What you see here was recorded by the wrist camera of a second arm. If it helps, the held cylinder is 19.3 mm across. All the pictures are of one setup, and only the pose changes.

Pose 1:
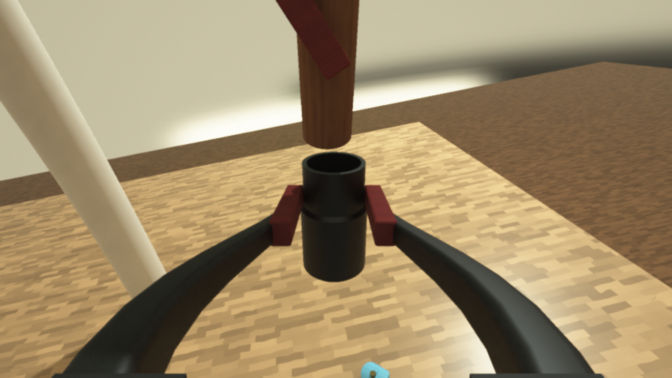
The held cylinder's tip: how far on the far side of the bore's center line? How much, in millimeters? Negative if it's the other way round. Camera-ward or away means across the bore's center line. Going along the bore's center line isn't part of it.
-0.1
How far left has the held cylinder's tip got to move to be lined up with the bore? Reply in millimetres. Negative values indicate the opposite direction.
-2.6
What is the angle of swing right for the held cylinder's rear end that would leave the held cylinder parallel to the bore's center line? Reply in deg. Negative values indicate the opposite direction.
-1
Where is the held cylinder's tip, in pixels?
[327, 134]

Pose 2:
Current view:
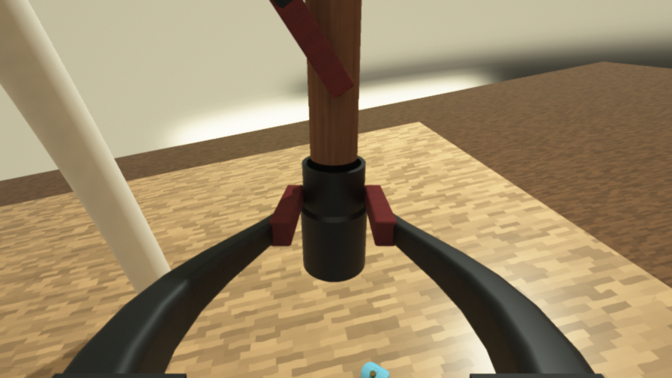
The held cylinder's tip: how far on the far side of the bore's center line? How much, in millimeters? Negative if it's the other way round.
0.0
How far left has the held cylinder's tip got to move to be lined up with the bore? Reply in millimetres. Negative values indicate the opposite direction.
0.0
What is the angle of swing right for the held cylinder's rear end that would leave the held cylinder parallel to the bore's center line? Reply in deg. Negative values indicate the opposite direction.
0
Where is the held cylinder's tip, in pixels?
[333, 156]

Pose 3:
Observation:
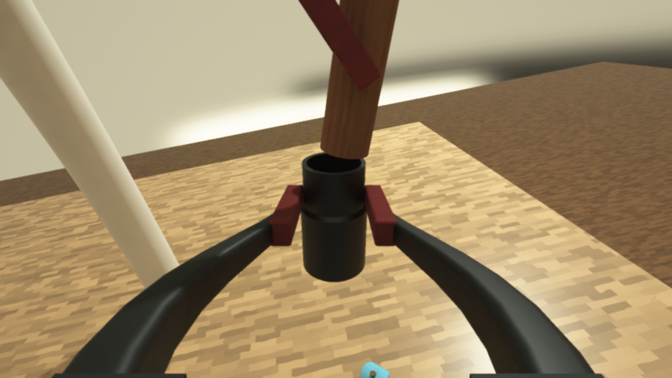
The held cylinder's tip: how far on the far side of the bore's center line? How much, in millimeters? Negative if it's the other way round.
-3.5
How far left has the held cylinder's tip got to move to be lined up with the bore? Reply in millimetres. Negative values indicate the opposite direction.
4.2
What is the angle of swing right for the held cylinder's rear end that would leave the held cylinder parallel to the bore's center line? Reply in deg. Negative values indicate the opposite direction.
-9
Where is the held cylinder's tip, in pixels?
[344, 150]

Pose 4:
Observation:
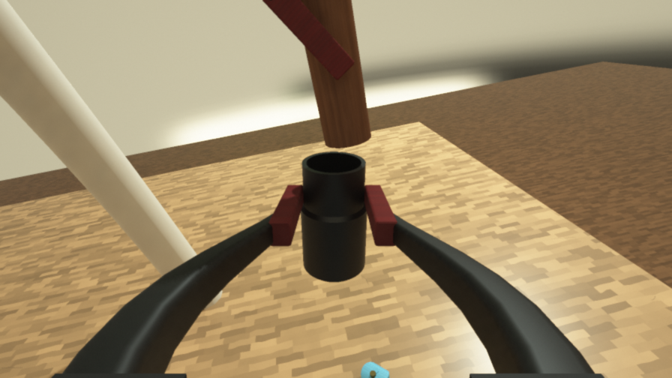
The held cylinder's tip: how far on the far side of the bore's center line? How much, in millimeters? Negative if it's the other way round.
4.1
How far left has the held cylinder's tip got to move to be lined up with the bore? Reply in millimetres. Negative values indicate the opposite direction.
5.8
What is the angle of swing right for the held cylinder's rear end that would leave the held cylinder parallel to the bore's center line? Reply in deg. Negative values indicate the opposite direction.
11
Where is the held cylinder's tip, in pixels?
[348, 139]

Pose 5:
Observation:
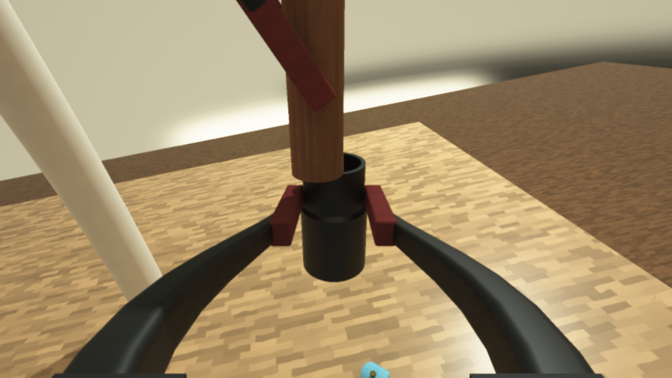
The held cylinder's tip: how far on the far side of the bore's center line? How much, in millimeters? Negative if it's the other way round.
-12.8
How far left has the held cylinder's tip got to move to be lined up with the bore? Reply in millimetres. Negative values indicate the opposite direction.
-6.4
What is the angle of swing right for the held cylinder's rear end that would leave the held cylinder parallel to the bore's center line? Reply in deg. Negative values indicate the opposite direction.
0
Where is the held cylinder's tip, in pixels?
[317, 172]
